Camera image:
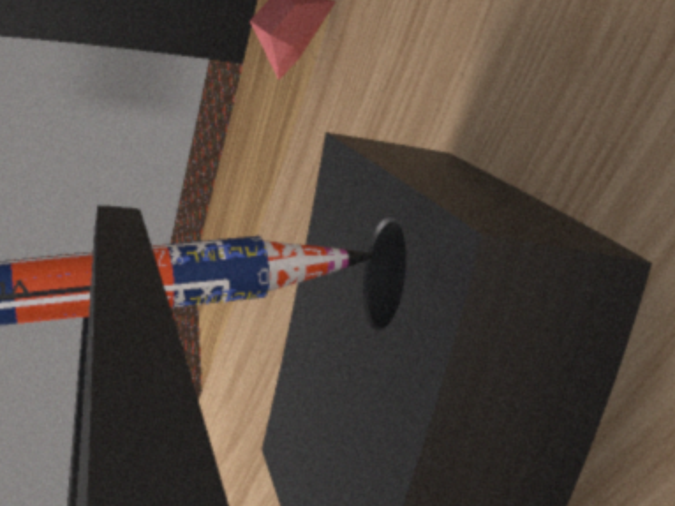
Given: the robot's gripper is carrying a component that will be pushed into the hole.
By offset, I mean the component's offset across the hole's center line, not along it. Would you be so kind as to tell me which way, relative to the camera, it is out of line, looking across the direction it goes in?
Toward the camera
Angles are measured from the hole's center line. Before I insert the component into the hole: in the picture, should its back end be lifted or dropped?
Lifted
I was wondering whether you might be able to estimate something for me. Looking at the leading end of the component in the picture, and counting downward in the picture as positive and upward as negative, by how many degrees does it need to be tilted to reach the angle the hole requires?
+12°
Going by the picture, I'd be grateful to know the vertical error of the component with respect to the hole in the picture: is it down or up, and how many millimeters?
Up, 2.3 mm
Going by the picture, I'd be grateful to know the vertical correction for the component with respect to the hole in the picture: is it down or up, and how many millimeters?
Down, 2.3 mm
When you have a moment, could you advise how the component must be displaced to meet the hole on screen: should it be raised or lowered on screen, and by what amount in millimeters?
Lowered, 2.3 mm
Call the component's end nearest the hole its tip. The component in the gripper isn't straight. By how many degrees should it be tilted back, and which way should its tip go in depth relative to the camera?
2°, tip toward the camera
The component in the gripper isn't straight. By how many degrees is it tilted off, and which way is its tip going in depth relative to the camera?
2°, tip away from the camera
